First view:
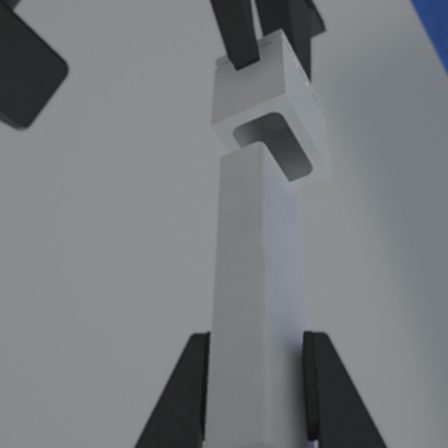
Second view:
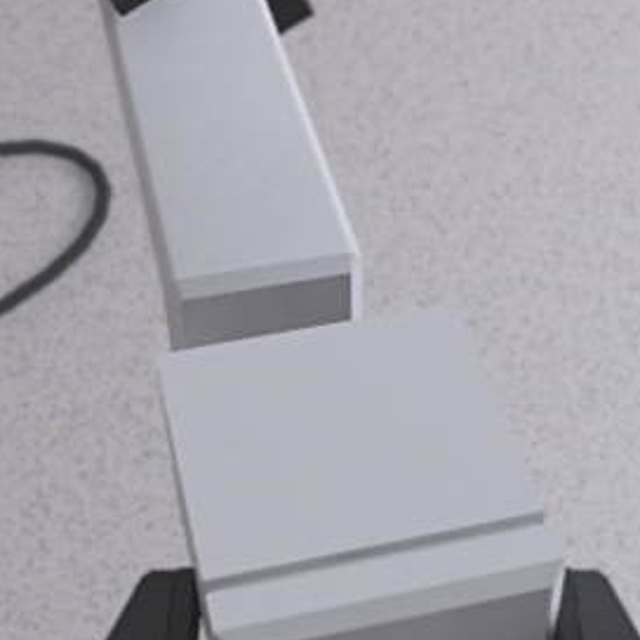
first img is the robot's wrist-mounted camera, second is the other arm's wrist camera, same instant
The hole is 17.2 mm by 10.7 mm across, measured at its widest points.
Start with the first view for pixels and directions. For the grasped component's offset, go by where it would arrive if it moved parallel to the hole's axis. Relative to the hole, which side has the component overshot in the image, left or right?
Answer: Left
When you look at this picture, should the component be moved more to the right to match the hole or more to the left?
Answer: right
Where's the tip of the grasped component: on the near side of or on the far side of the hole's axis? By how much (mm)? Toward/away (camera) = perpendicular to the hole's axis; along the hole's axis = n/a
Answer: near side, 0.5 mm
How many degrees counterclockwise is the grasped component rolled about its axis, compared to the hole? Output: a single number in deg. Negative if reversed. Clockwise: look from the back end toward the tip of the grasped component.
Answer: 1
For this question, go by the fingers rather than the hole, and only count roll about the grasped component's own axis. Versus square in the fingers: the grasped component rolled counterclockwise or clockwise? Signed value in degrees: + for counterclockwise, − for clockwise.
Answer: 27
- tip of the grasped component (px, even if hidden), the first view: (259, 174)
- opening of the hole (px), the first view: (273, 151)
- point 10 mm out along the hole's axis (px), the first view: (274, 185)
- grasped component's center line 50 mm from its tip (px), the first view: (262, 416)
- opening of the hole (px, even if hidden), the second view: (311, 402)
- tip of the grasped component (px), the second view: (268, 318)
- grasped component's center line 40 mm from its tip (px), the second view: (187, 41)
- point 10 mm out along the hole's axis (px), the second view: (284, 314)
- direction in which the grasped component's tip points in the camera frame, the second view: [0.25, 0.70, -0.67]
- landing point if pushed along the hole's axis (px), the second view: (288, 385)
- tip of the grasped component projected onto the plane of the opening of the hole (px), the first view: (259, 149)
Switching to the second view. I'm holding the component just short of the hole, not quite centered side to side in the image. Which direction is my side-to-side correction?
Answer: Rightward.
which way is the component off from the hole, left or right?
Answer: left
